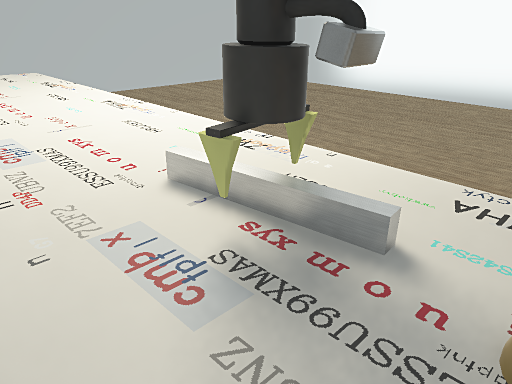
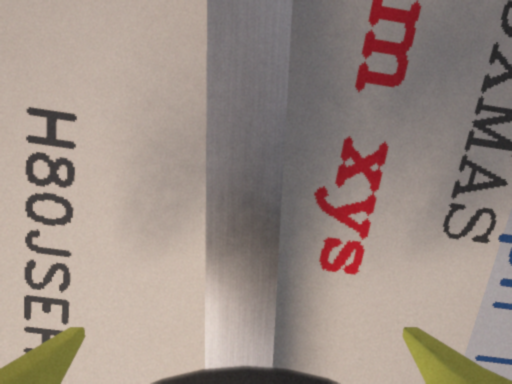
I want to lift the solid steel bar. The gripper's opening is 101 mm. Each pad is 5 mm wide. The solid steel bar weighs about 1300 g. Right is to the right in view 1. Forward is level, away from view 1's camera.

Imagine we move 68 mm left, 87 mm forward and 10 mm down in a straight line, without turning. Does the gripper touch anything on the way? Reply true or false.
false
